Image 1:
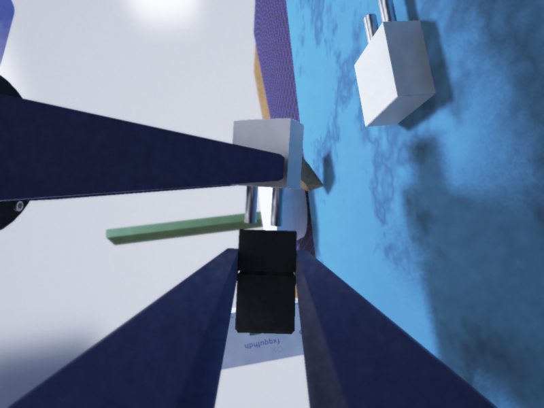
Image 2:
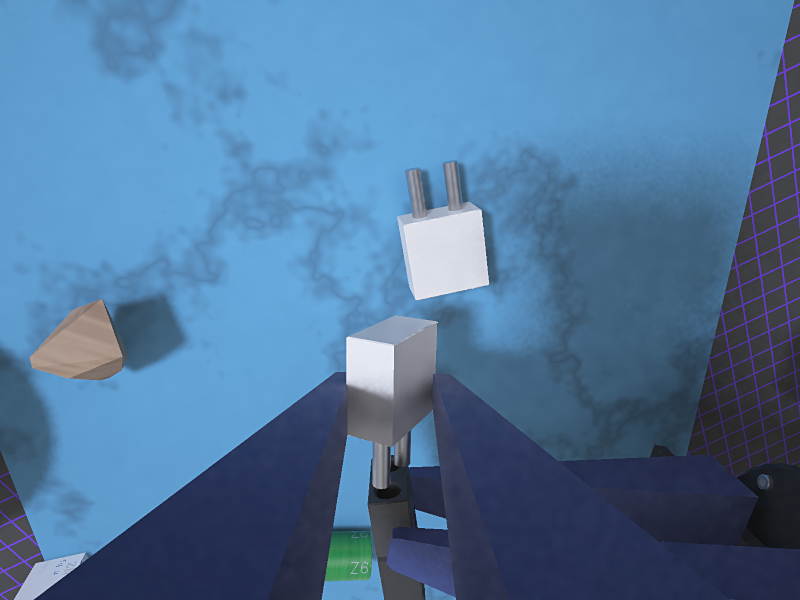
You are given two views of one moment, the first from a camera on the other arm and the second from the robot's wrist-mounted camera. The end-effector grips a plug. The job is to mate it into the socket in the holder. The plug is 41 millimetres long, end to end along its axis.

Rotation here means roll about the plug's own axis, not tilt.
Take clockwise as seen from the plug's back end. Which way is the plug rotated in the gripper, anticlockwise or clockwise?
Clockwise
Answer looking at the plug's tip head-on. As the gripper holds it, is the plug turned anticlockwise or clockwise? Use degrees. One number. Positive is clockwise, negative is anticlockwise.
-28
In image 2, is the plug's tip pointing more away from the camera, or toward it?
Away
